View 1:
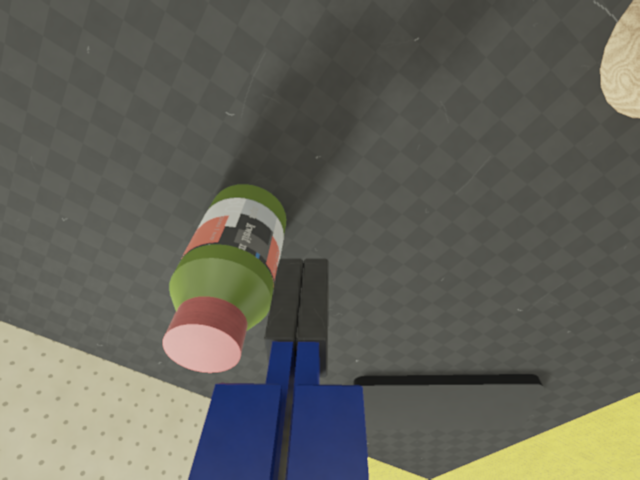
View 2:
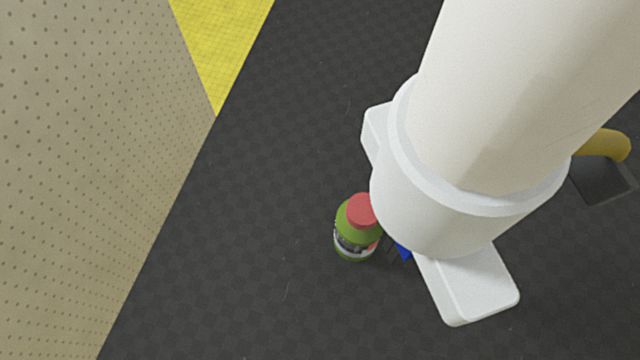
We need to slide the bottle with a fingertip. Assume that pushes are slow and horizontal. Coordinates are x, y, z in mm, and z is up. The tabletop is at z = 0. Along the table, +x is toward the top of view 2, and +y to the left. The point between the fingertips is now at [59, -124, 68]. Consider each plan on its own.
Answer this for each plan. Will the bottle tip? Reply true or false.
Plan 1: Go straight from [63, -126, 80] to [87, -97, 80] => true
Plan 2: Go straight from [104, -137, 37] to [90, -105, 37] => false
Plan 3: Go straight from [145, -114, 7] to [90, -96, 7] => false
